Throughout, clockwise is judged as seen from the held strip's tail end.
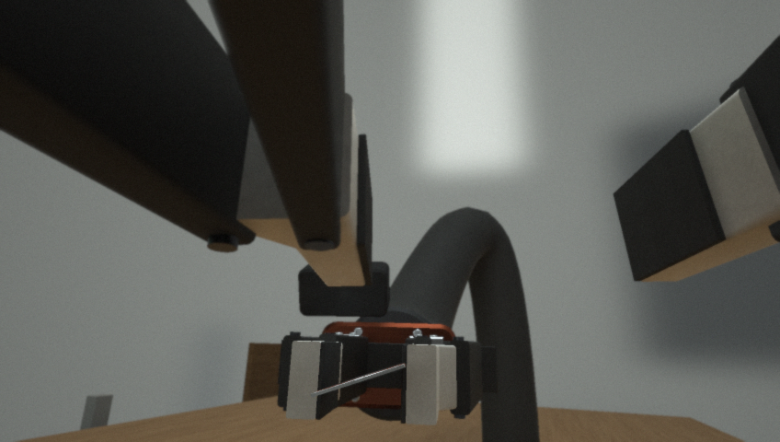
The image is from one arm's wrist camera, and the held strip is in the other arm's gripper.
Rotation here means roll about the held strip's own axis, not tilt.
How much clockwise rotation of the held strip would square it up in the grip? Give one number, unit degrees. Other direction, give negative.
-18.7

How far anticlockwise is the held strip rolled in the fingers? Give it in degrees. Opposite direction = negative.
-18.7
